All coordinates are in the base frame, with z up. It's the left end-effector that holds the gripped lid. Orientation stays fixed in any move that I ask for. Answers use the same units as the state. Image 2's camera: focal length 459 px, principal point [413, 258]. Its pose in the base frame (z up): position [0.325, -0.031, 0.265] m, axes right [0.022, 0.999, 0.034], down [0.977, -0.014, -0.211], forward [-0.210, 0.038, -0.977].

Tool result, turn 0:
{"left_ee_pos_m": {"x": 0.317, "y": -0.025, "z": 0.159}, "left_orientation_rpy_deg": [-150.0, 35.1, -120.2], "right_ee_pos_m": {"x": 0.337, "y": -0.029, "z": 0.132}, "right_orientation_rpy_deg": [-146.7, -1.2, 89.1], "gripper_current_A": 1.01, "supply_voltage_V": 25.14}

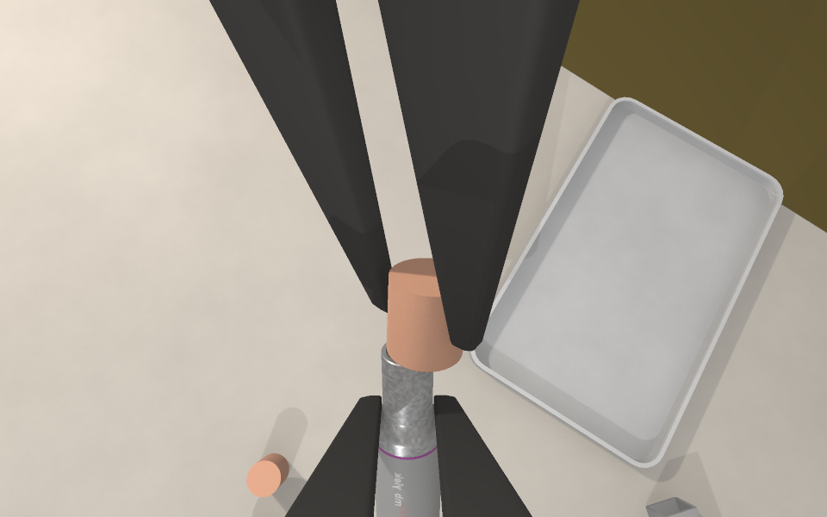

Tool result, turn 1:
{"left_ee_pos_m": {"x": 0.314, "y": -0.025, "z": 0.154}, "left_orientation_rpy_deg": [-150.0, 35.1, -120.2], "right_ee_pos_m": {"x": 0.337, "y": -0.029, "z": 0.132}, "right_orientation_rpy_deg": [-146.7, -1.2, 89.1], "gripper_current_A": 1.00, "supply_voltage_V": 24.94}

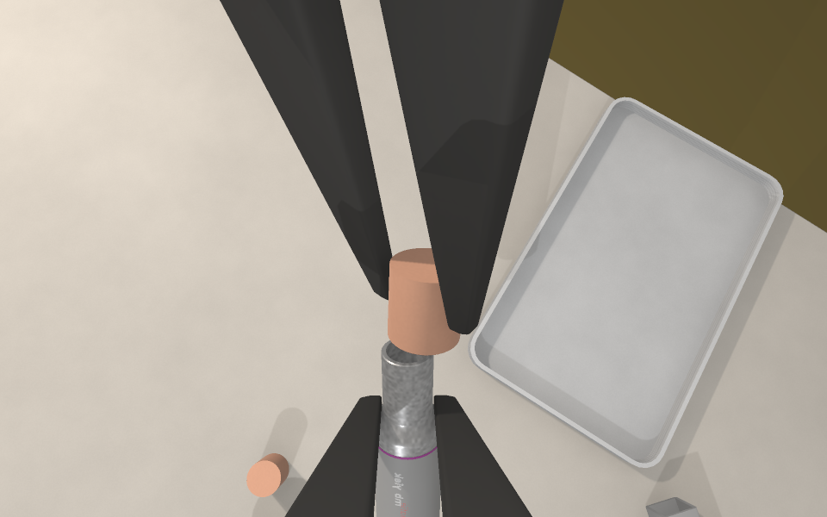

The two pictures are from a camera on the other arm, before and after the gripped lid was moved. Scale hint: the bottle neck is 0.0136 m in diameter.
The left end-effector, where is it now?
{"x": 0.314, "y": -0.025, "z": 0.154}
